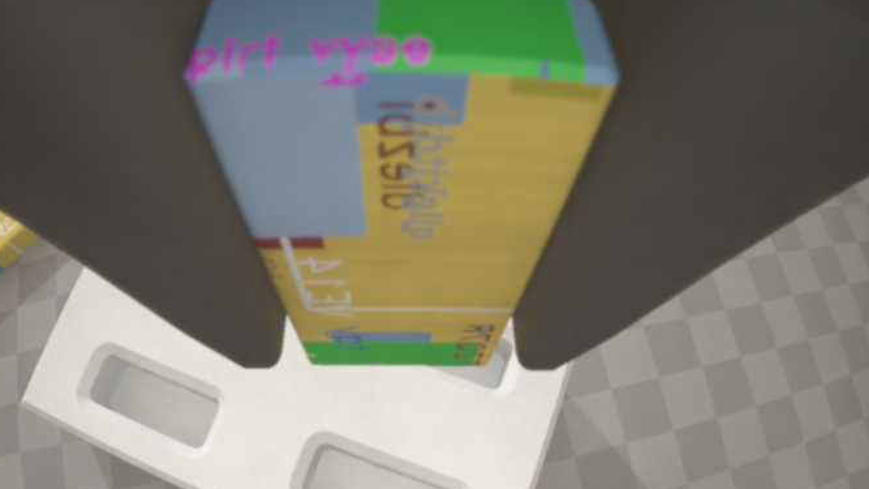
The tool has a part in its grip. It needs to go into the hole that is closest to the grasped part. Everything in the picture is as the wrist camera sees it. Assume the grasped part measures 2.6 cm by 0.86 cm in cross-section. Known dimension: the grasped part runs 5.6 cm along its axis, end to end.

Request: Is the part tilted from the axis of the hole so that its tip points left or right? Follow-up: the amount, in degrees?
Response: Right, 1°

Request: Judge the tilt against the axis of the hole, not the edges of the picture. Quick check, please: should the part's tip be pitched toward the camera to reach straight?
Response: No

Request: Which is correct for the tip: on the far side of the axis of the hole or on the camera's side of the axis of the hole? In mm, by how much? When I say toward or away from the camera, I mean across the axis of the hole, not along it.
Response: Camera's side, 8 mm

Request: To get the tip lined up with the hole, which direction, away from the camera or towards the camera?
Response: Away

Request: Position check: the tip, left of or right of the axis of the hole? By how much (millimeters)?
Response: Left, 6 mm

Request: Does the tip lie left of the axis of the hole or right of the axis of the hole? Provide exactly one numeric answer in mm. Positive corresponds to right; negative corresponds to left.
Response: -6

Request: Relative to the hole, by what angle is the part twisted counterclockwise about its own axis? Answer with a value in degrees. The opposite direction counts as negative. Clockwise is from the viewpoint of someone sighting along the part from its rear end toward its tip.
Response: 20

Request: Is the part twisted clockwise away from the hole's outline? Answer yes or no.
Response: No

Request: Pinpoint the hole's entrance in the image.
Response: (439, 338)

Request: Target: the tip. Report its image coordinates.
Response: (399, 339)

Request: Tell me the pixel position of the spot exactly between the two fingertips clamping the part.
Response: (399, 305)

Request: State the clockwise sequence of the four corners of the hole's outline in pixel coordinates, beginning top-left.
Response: (379, 289), (518, 339), (501, 390), (359, 338)

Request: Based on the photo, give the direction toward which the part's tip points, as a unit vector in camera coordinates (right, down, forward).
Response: [-0.01, 0.29, 0.96]

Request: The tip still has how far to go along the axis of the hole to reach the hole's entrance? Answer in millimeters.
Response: 22 mm

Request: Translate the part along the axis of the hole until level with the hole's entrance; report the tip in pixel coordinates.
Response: (397, 376)

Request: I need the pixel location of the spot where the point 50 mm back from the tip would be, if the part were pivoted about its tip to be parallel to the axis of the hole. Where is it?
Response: (409, 107)

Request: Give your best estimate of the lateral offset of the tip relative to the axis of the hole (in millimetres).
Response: 11 mm
